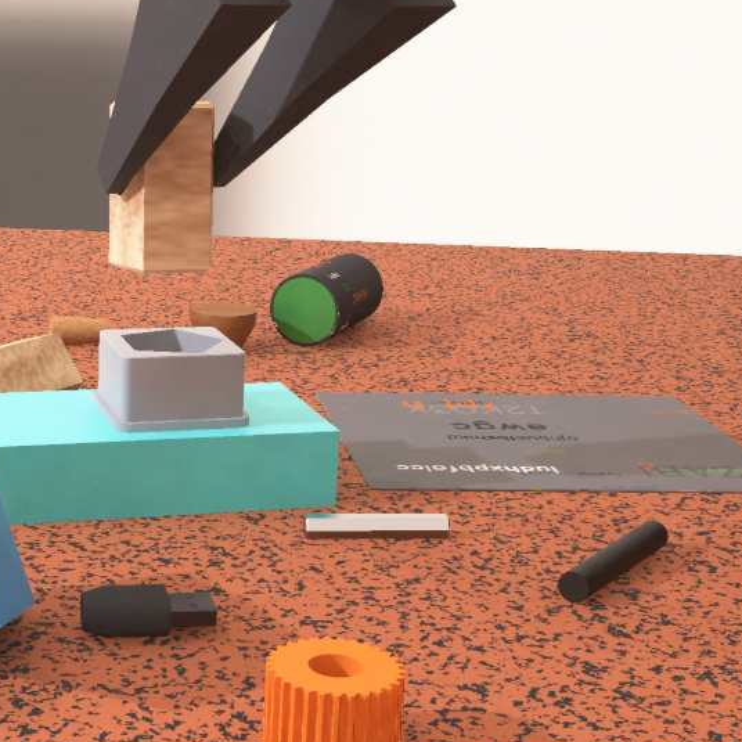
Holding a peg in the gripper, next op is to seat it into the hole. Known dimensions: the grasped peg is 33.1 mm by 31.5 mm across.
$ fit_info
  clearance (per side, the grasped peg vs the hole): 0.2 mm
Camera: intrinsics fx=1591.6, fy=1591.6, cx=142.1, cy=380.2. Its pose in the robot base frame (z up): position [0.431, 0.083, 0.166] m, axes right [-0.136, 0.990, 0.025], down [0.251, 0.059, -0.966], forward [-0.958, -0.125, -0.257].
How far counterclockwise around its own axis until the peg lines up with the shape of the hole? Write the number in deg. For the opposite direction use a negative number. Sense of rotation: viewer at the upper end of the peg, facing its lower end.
-18
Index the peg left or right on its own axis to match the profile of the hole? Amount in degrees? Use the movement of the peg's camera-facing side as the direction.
Left, 18°
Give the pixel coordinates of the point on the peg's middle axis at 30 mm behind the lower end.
(166, 170)
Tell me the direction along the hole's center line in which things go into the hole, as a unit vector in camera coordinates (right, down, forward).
[-0.03, 0.97, 0.26]
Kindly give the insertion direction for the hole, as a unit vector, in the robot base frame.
[0.00, 0.00, -1.00]
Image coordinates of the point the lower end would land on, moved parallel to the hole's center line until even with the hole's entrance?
(162, 345)
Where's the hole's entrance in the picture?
(171, 341)
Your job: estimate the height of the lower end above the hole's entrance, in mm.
24.8 mm
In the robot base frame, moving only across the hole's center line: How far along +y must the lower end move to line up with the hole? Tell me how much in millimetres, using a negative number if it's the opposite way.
2.0
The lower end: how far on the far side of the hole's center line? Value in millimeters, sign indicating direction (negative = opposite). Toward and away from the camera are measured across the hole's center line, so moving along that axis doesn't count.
-5.8
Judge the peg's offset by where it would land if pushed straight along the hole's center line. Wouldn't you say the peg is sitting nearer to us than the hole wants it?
Yes
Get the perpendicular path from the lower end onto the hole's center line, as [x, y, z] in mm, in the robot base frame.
[-6.0, 2.0, 0.0]
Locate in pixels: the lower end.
(164, 267)
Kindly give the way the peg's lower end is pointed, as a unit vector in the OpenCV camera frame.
[-0.01, 0.98, 0.20]
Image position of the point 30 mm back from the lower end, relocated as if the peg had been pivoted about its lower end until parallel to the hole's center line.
(167, 170)
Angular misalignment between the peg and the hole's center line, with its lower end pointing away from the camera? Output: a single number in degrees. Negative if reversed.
-3
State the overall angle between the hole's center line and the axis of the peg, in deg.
3°
